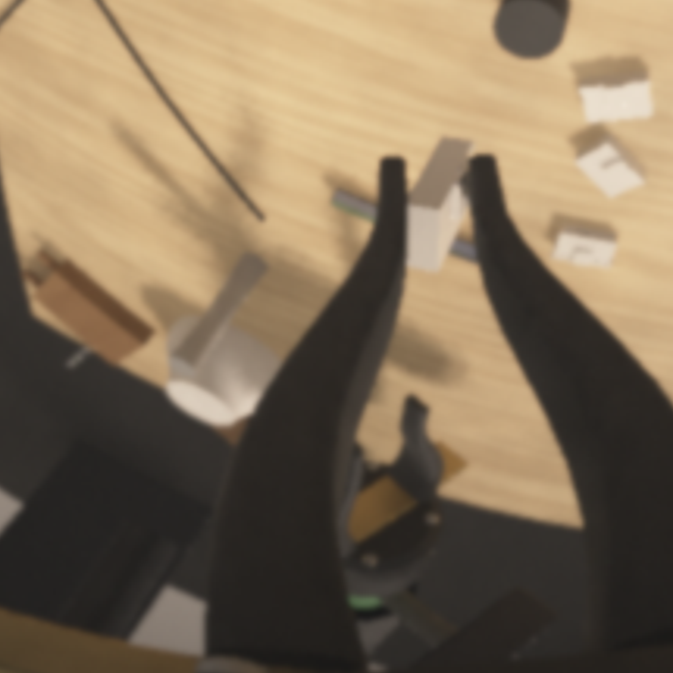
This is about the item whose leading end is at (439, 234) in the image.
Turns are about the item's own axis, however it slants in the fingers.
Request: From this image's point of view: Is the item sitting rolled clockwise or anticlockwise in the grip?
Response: Clockwise
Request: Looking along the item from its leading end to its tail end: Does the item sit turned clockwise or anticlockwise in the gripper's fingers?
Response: Anticlockwise
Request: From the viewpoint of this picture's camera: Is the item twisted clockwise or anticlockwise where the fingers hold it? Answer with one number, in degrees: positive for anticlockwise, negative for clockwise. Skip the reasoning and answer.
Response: -18
